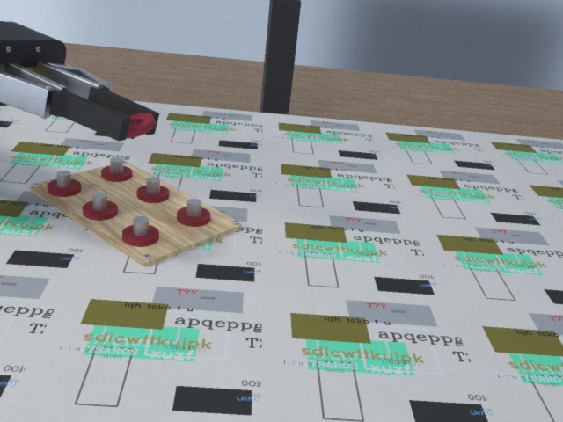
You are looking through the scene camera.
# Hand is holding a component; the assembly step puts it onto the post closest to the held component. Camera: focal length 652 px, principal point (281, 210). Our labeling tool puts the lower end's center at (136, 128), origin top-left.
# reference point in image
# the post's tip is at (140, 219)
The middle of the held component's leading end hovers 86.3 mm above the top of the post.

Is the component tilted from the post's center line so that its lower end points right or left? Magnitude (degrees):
19° right
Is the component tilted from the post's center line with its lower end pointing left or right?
Right
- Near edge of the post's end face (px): (140, 223)
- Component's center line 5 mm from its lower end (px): (134, 123)
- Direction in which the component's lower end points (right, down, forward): [0.21, 0.81, 0.55]
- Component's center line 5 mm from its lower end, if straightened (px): (136, 123)
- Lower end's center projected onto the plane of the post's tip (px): (136, 222)
